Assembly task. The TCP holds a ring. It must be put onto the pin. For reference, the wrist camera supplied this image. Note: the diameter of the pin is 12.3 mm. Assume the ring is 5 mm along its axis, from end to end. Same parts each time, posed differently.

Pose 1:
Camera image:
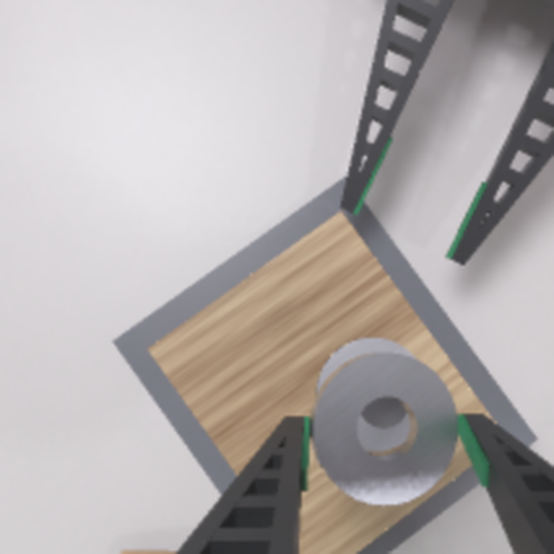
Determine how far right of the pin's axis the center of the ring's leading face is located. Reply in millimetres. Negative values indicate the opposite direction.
-2.7

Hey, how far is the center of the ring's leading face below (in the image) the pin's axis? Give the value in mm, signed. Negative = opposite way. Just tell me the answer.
+3.0

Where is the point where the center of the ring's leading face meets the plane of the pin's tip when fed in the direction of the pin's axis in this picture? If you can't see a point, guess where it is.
x=372, y=415

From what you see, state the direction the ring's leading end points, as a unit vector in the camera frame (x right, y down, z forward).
[-0.19, 0.08, 0.98]

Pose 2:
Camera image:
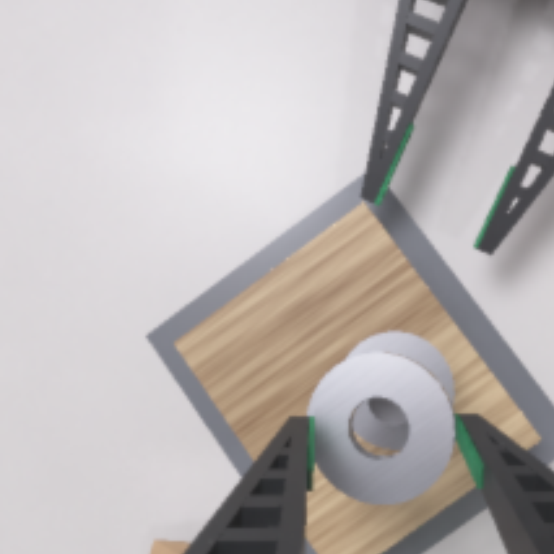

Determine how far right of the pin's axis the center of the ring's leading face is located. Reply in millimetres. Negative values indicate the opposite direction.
-2.3

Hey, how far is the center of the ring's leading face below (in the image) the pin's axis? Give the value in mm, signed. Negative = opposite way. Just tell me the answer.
+4.7

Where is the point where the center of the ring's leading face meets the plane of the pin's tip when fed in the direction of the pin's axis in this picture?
x=384, y=418

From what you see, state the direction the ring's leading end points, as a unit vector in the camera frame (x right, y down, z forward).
[0.24, 0.07, 0.97]

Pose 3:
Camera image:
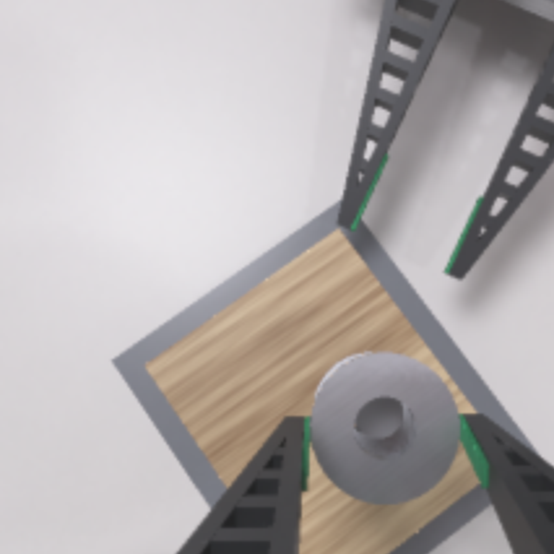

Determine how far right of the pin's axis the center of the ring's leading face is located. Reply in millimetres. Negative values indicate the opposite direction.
+0.1

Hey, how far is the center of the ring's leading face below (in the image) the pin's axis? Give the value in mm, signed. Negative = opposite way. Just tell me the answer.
+2.5

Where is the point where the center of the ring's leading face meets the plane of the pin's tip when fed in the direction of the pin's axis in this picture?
x=378, y=423

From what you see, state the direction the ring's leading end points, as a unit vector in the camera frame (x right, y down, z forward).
[0.00, 0.07, 1.00]

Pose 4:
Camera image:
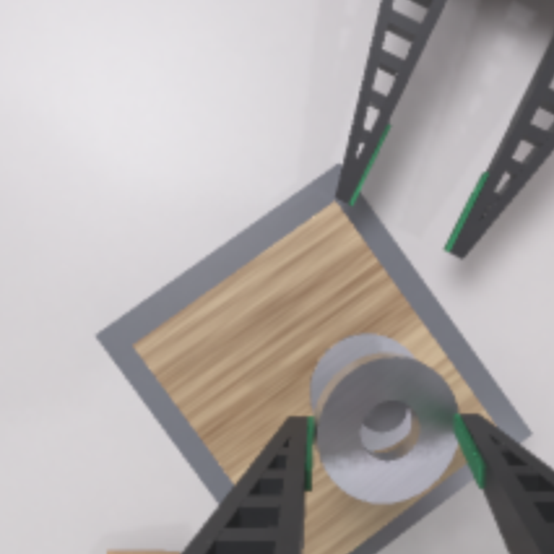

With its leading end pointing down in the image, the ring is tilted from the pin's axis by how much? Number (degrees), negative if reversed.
-7

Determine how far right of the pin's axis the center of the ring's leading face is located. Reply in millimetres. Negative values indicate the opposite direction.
-1.7

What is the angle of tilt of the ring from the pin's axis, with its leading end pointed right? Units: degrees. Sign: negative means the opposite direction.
-9

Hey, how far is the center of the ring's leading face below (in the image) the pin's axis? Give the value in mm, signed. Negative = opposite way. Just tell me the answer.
+1.8

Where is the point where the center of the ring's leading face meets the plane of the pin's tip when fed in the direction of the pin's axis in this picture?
x=375, y=414

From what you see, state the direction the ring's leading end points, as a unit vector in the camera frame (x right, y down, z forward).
[-0.24, -0.10, 0.97]
